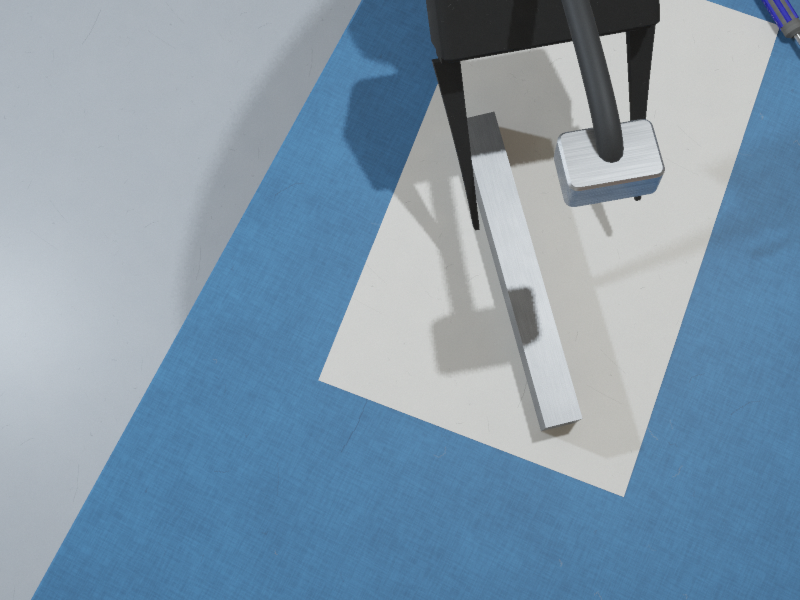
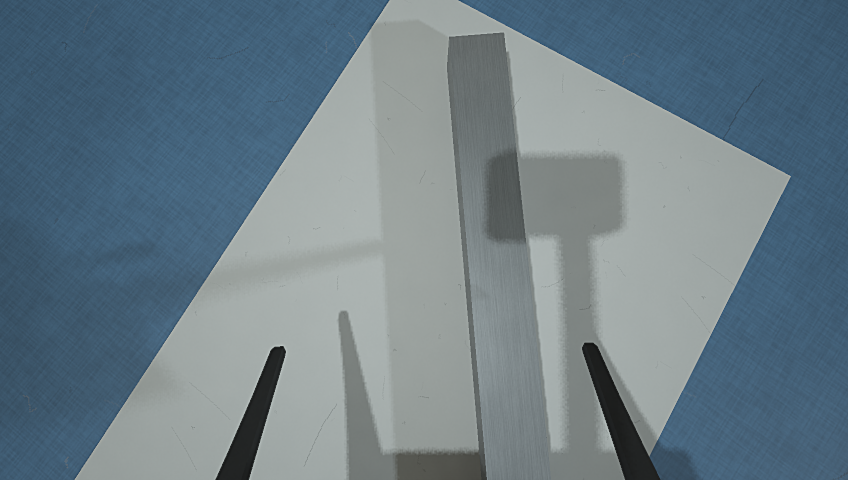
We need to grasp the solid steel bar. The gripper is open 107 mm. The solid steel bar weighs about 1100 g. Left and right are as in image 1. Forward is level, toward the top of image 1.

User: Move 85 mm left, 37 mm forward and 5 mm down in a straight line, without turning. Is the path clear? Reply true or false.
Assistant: true
